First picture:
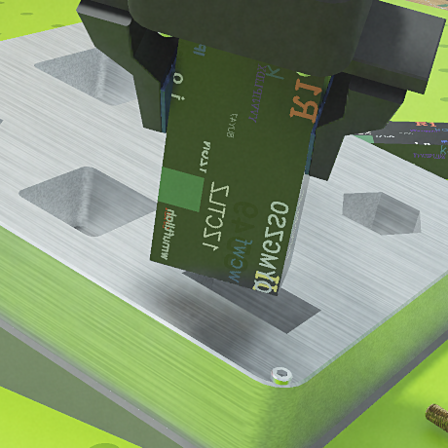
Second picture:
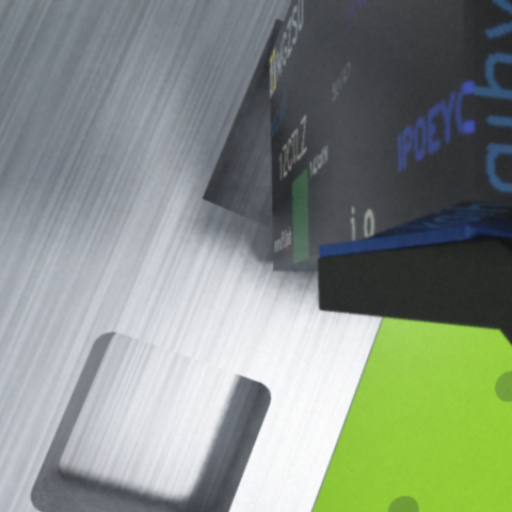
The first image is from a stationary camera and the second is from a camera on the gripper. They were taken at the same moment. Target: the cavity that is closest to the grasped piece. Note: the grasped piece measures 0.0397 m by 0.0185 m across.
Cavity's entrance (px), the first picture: [251, 291]
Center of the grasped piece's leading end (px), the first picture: [221, 263]
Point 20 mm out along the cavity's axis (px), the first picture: [264, 237]
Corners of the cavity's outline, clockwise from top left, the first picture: [181, 273], [219, 252], [321, 310], [286, 334]
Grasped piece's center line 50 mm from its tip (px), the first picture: [247, 115]
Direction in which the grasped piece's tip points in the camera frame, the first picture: [-0.18, 0.81, 0.55]
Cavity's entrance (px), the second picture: [285, 128]
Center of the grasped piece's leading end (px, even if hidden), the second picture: [318, 169]
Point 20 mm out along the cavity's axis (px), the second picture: [301, 93]
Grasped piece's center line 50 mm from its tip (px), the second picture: [417, 74]
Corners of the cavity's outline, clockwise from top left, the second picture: [276, 18], [361, 64], [293, 238], [201, 198]
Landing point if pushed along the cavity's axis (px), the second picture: [309, 180]
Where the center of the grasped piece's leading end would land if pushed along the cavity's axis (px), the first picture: [215, 289]
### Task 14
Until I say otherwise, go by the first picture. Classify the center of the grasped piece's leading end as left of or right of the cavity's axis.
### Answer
Left
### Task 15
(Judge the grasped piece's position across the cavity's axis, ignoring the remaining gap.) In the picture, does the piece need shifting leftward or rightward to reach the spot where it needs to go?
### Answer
It needs shifting rightward.
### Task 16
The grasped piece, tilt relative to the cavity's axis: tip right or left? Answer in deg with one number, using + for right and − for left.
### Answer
1
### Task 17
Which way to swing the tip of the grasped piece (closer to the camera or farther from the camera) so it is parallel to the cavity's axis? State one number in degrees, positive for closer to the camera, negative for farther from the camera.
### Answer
1
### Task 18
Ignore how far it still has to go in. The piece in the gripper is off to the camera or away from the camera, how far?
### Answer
To the camera, 3.5 mm.
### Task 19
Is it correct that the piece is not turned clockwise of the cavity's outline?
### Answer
Yes
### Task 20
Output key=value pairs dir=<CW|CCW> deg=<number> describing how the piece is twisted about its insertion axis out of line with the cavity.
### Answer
dir=CCW deg=22
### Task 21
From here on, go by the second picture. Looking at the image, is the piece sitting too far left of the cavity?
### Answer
No
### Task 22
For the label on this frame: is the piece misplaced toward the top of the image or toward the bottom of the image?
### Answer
Bottom
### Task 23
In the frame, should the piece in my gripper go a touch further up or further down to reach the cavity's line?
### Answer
up
